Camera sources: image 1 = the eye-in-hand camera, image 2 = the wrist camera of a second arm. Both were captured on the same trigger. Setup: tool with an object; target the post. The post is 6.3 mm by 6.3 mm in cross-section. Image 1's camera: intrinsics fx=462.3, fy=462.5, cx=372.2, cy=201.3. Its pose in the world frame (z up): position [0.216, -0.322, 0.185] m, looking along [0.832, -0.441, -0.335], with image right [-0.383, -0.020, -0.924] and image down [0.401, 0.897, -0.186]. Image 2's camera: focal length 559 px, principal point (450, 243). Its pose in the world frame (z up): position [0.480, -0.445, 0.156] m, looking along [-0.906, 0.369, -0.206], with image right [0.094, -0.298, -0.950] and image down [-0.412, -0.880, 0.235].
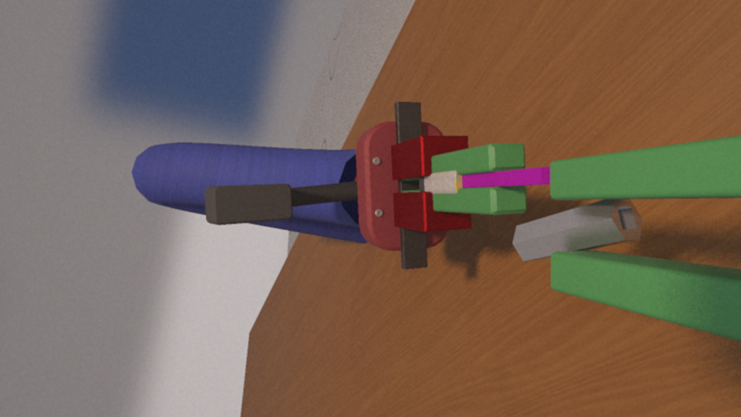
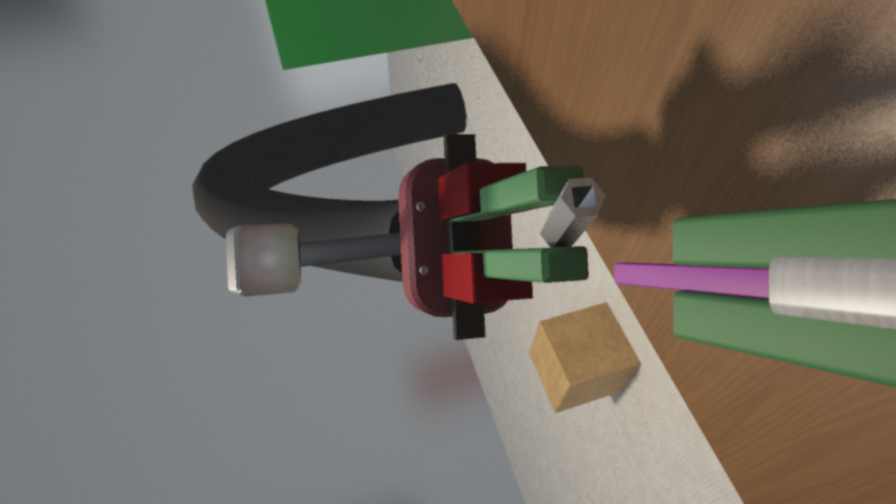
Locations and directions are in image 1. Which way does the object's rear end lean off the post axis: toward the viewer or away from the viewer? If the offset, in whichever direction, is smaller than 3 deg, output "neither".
Away

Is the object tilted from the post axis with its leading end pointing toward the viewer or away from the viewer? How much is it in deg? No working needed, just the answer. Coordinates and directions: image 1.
Toward, 13 deg

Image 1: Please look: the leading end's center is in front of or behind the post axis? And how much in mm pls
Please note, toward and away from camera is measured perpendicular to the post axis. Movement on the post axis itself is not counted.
In front, 10 mm

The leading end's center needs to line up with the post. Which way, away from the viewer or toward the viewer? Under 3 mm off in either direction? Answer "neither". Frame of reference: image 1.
Away

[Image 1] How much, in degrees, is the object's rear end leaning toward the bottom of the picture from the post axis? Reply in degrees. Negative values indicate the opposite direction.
-16
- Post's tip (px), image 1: (548, 175)
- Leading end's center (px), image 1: (526, 243)
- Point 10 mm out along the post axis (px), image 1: (567, 174)
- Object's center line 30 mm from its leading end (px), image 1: (603, 223)
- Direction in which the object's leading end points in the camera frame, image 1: [-0.48, 0.27, 0.83]
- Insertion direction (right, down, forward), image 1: [-0.28, -0.01, 0.96]
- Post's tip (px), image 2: (623, 273)
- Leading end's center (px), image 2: (583, 196)
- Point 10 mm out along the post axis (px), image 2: (606, 271)
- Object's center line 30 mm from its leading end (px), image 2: (563, 226)
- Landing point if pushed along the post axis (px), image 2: (588, 195)
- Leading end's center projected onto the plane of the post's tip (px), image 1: (522, 242)

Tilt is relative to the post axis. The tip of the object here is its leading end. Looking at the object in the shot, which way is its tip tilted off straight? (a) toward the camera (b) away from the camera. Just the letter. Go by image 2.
a

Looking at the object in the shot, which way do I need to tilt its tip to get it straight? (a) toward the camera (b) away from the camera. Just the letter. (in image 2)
b
